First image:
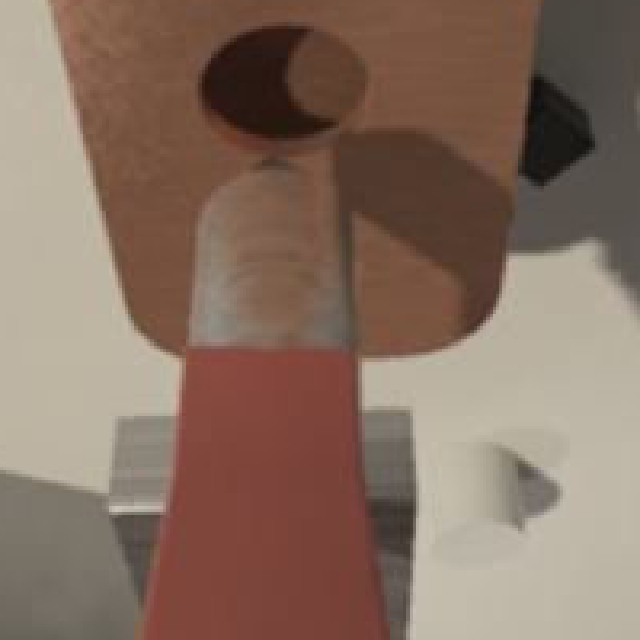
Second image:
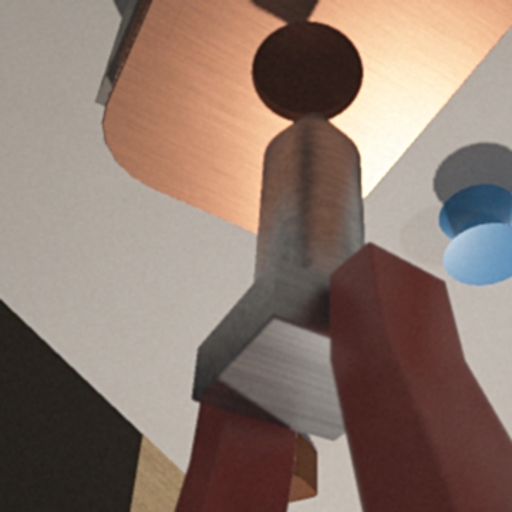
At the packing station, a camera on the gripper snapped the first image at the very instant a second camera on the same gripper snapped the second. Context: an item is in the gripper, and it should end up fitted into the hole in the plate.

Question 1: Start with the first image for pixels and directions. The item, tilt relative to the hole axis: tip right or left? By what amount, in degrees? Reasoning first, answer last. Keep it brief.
Tip at x=277, y=173
30 mm back along its center line: x=274, y=330
If it were straight, that would be at x=281, y=341
The difference has a component of 5.9 px left
At about 8.32 px/mm, that's 5.9 / 8.32 = 0.7 mm
Its rear end leans asin(0.7 / 30) = 1° that way, so its tip points right
Answer: 1° right

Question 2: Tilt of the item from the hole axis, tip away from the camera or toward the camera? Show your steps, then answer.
Tip at x=277, y=173
30 mm back along its center line: x=274, y=330
If it were straight, that would be at x=281, y=341
The difference has a component of 10.6 px toward the camera
At about 5.24 px/mm, that's 10.6 / 5.24 = 2.0 mm
Its rear end leans asin(2.0 / 30) = 4° that way, so its tip points away from the camera
Answer: away

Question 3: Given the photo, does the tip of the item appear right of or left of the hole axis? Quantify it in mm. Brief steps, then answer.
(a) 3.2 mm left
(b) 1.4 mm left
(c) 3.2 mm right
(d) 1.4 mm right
Tip at x=277, y=173, hole at x=284, y=94
Gap along the axis ≈ 17.6 mm
Pushed straight in, it lands at x=275, y=94
Its miss has a component of 9.2 px left
Scale that way ≈ 6.77 px/mm
Offset = 9.2 / 6.77 = 1.4 mm
Answer: b

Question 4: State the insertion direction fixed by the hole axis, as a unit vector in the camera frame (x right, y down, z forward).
[-0.02, -0.86, 0.51]

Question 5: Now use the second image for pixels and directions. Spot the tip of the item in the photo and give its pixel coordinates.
x=313, y=124

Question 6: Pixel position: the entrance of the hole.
x=307, y=75

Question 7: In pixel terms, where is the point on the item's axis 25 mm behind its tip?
x=311, y=209

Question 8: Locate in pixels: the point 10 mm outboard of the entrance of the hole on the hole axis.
x=307, y=100

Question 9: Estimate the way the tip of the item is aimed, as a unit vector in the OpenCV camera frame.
[0.00, -0.83, 0.56]

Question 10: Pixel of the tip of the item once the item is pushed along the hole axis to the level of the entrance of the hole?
x=312, y=78

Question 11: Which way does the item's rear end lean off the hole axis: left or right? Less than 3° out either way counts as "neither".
neither

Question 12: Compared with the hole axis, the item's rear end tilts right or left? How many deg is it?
1° left
